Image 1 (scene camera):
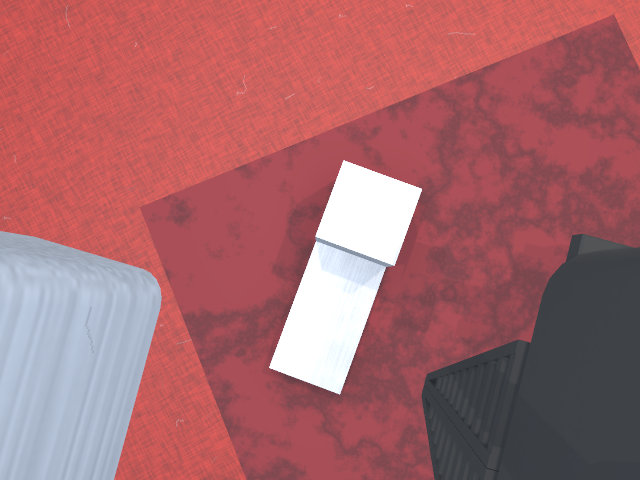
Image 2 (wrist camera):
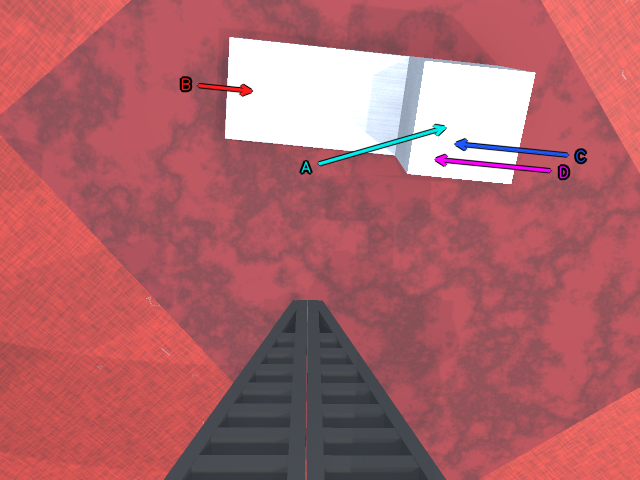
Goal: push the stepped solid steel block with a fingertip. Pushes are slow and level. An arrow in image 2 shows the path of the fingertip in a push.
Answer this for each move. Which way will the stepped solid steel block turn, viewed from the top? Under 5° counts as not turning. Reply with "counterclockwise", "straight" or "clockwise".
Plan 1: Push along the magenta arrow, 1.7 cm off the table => clockwise
